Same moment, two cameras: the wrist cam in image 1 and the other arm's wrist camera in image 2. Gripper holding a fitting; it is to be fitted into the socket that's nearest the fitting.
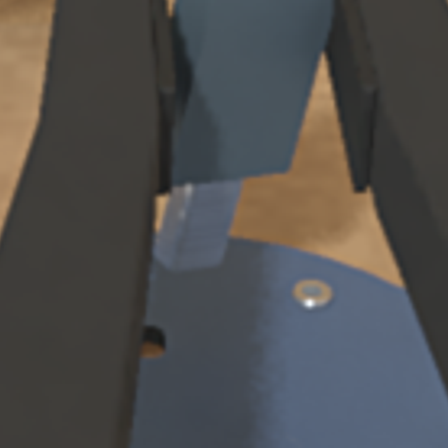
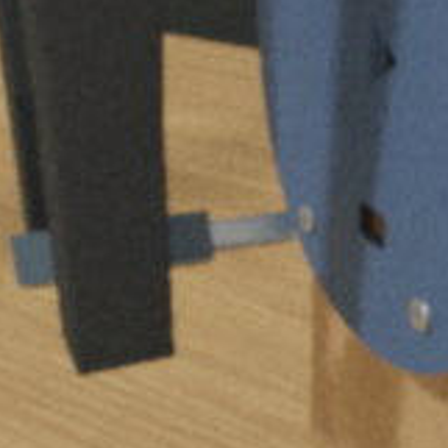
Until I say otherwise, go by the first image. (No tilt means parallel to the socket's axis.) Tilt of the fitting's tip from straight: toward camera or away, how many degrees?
Toward, 5°
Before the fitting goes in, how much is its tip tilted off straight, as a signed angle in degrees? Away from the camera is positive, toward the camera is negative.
-5°
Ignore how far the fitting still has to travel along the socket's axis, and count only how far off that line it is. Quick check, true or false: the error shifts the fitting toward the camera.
False
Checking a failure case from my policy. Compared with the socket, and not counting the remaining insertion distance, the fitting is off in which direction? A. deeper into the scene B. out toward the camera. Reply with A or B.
A
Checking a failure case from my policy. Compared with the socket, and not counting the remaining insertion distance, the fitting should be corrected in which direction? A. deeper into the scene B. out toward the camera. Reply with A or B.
B
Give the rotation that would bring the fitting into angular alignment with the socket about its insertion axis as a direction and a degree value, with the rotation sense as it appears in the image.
clockwise 28 deg
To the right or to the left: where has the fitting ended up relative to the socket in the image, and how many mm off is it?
To the right, 5.6 mm
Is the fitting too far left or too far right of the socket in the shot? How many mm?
Right, 5.6 mm
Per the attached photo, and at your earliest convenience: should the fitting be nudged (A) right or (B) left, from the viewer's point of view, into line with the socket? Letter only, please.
B
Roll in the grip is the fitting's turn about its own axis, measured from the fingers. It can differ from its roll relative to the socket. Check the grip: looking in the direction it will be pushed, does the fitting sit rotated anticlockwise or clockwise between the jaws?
It sits rotated anticlockwise between the jaws.
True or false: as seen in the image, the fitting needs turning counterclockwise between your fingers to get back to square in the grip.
False
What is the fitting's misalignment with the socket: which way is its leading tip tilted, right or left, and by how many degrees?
Left, 11 degrees
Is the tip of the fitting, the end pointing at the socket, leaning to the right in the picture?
No
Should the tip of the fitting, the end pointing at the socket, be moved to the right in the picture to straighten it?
Yes
